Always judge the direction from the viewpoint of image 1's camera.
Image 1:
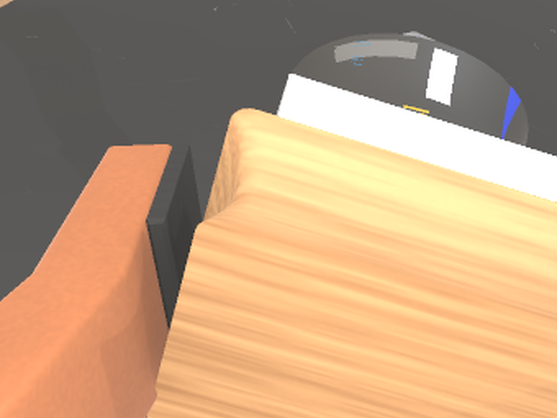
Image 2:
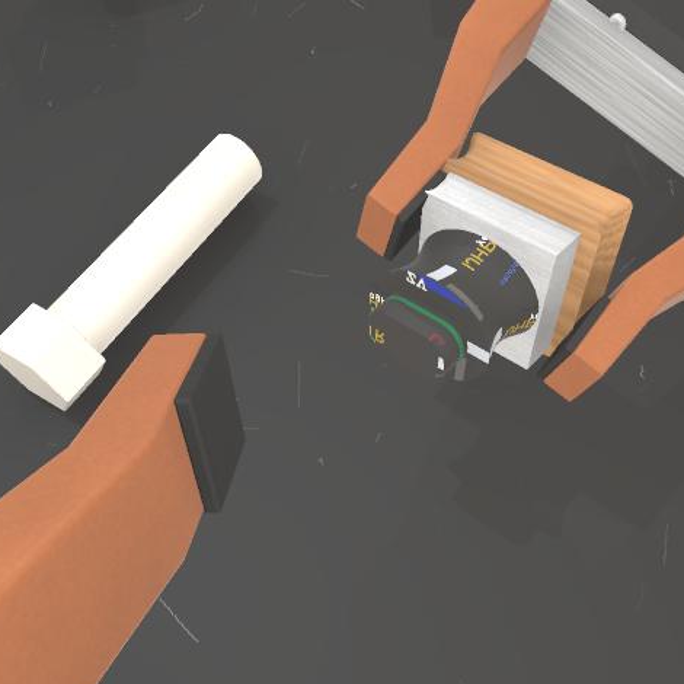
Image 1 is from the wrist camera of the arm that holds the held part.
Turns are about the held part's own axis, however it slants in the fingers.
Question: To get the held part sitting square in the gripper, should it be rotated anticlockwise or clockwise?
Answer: anticlockwise
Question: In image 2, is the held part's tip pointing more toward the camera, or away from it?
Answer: toward
